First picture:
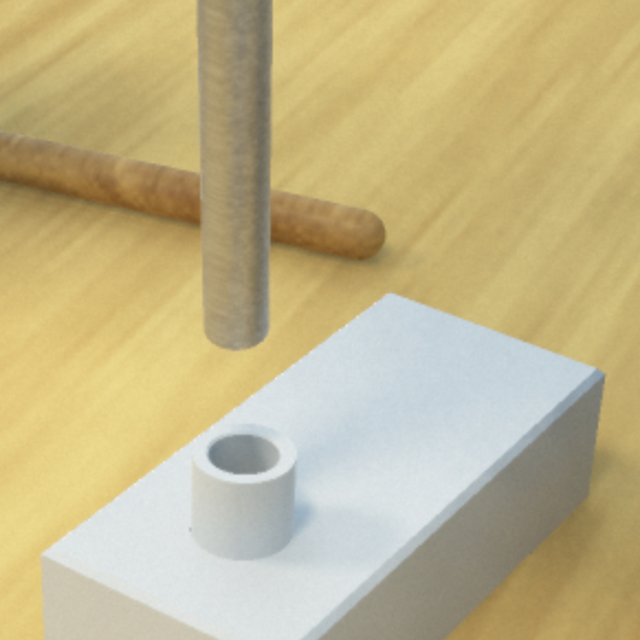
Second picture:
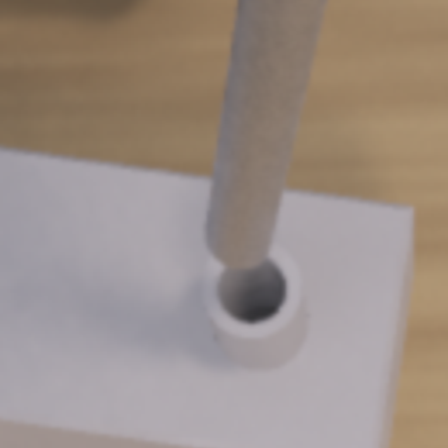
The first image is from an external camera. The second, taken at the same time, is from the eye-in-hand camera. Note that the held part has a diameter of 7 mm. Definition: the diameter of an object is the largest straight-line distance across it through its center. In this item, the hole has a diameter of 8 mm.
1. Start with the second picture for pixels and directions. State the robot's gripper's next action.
Tilt the held part's top 12.9° left, pivoting on its tip. Shift the held part 1.3 mm away from the camera. Then guide it straight in.
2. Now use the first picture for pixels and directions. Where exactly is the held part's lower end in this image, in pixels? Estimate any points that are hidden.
(236, 327)
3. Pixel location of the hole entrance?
(244, 452)
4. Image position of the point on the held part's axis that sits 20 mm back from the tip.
(235, 182)
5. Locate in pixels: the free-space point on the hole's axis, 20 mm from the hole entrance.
(248, 296)
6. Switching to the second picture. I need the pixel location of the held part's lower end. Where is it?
(238, 237)
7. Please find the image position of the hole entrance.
(251, 287)
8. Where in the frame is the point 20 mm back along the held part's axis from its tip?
(258, 125)
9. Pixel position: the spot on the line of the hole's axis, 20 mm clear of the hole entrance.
(230, 207)
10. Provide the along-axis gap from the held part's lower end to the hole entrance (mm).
15.9
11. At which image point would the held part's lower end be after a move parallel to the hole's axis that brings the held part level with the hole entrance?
(254, 298)
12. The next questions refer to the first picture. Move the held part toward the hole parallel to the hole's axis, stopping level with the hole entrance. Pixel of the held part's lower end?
(233, 450)
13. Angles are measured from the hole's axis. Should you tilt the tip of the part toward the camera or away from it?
toward
